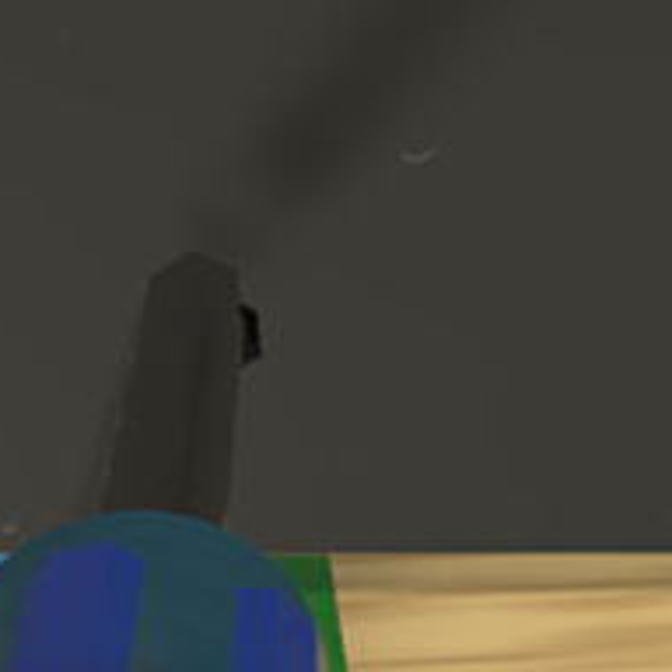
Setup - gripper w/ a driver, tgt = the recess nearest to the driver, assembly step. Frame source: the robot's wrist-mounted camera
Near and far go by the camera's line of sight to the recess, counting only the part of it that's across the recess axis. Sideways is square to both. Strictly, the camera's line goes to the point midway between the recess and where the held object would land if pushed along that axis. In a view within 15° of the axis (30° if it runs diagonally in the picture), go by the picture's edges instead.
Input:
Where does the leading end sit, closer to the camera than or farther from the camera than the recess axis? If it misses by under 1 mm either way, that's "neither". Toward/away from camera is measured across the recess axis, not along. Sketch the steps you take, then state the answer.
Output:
Leading end at (196, 295), recess at (214, 333)
Gap along the axis ≈ 4.1 mm
Pushed straight in, it lands at (209, 268)
Its miss has a component of 58.0 px closer to the camera
Scale that way ≈ 12.63 px/mm
Offset = 58.0 / 12.63 = 4.6 mm
=> Closer

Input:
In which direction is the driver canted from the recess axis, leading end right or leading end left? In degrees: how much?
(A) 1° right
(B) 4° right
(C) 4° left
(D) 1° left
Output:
C

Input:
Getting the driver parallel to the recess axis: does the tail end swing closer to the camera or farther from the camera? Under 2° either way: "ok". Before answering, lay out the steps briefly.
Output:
If it were straight, the driver would be seen about 29° from end-on
It's seen about 13° from end-on
Its tail end leans 29 - 13 = 16° closer to the camera, so its leading end points farther from the camera
=> Farther

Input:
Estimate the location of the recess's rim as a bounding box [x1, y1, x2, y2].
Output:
[166, 289, 261, 377]
